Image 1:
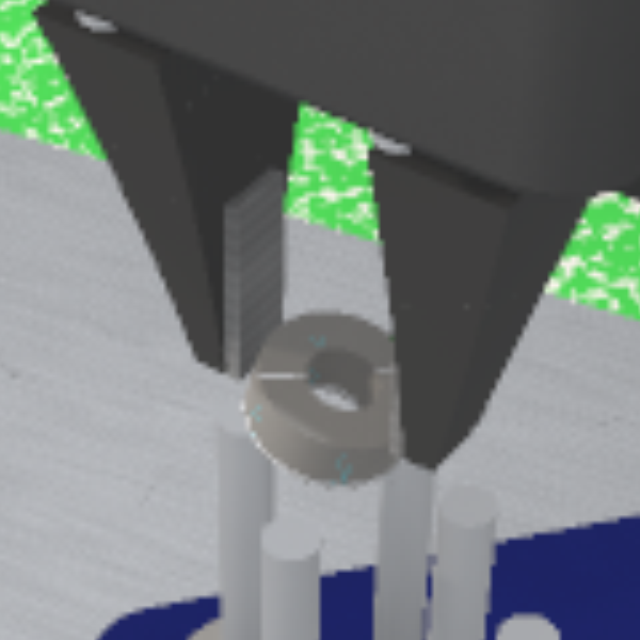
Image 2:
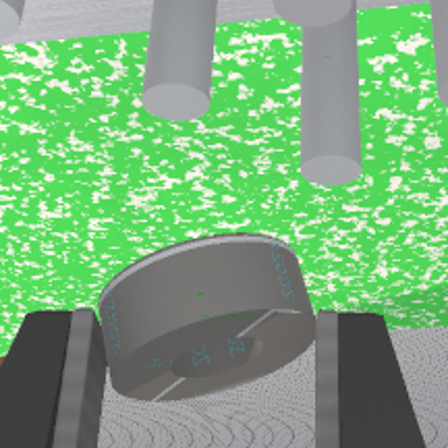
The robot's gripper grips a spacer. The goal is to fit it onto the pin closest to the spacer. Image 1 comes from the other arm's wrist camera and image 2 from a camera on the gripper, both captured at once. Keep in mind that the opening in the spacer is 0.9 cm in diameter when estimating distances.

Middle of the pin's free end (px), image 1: (290, 538)
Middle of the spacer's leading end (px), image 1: (325, 420)
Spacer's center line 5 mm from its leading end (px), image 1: (336, 394)
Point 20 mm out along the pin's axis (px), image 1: (292, 422)
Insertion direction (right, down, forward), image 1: [-0.05, 0.71, 0.70]
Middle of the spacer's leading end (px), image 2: (199, 282)
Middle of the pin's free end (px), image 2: (175, 102)
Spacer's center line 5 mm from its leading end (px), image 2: (210, 329)
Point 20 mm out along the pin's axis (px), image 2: (159, 266)
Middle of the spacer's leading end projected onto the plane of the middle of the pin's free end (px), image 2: (212, 99)
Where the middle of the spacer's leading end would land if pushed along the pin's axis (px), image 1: (322, 548)
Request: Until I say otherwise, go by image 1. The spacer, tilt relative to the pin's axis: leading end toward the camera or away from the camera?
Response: Away
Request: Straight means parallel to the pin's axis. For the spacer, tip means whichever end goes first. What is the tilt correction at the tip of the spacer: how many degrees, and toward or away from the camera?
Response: 9.0° toward the camera
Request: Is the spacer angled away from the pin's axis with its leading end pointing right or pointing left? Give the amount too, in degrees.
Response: 13.6° left
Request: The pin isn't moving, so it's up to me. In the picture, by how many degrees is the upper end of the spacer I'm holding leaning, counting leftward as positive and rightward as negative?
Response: -13.6°
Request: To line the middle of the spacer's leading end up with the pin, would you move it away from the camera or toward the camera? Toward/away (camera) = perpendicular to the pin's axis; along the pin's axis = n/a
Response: Away
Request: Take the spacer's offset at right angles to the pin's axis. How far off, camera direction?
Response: 1.7 mm too close to the camera.
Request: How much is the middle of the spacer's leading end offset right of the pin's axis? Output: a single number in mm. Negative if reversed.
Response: 4.0
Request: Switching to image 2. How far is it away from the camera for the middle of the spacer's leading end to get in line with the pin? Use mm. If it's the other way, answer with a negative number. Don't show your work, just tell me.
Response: 1.3
